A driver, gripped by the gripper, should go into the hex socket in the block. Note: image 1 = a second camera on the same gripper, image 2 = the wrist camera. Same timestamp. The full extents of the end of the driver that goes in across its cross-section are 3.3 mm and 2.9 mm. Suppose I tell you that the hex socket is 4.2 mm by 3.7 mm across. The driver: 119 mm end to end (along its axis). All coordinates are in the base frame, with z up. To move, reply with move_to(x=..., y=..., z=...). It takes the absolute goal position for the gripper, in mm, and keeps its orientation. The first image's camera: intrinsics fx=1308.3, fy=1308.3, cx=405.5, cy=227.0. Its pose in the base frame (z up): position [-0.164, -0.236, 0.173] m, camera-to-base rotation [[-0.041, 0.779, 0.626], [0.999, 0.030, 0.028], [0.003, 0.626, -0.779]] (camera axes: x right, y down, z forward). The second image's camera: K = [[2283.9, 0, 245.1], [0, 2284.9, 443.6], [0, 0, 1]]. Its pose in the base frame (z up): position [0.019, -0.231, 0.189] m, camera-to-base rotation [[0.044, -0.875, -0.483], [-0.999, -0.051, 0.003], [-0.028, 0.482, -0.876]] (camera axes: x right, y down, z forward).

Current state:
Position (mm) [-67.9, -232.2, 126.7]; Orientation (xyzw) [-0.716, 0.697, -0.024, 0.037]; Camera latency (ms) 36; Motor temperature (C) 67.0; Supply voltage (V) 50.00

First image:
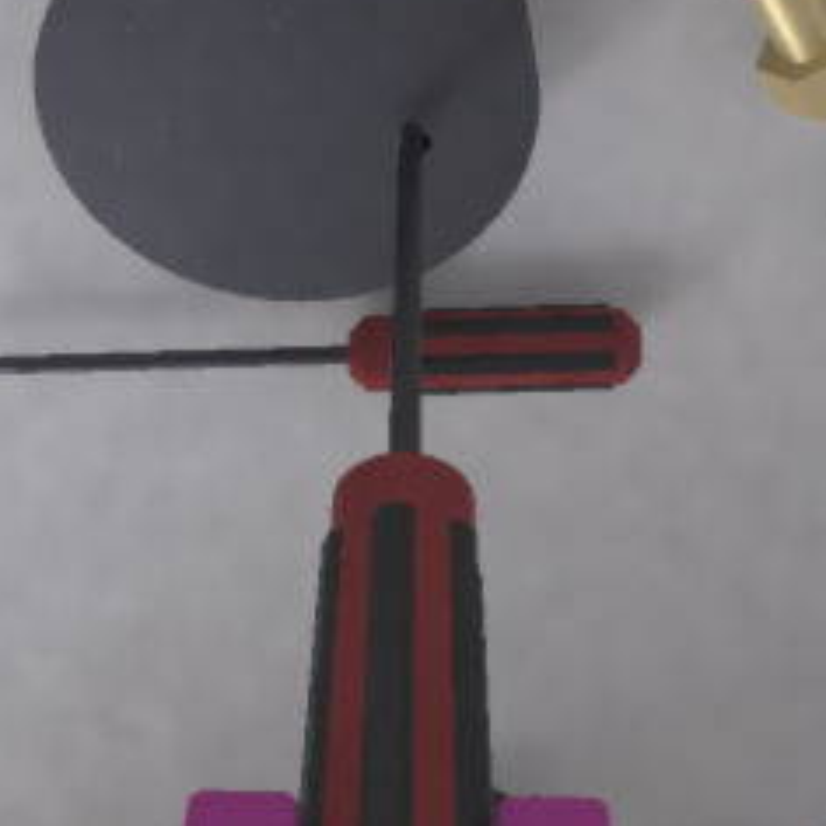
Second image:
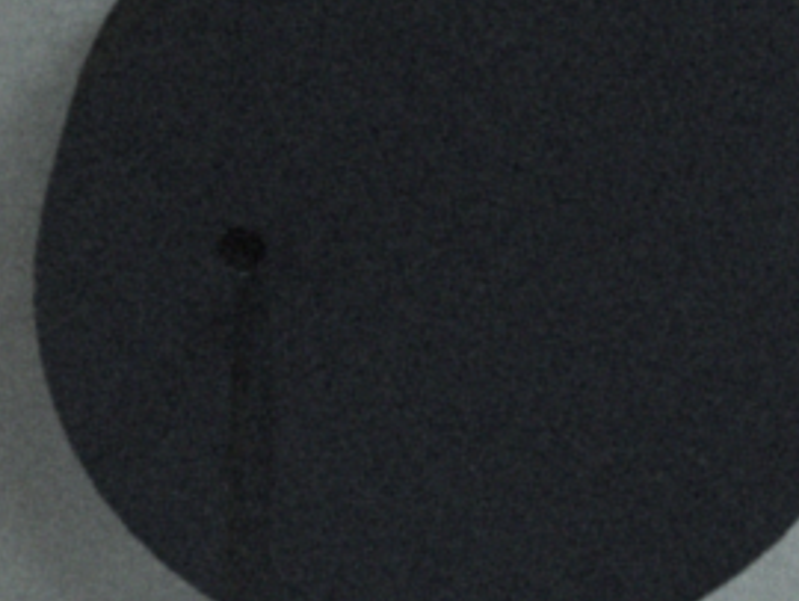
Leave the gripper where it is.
move_to(x=-67.9, y=-232.2, z=126.7)
